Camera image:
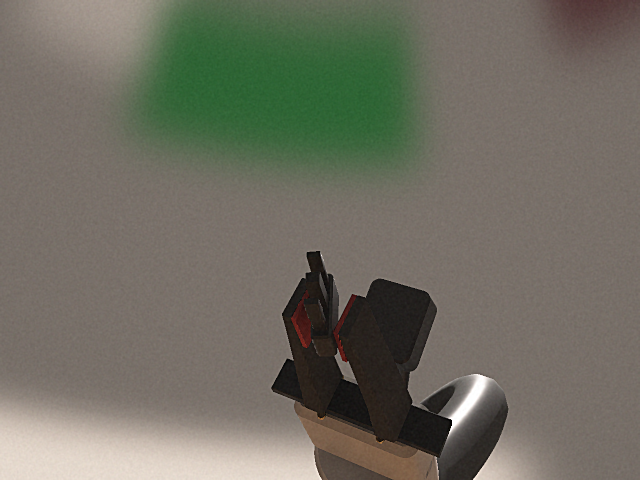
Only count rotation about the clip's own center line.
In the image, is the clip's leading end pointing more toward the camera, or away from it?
Toward

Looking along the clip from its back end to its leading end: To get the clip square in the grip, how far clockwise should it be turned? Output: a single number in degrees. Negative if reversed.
-24
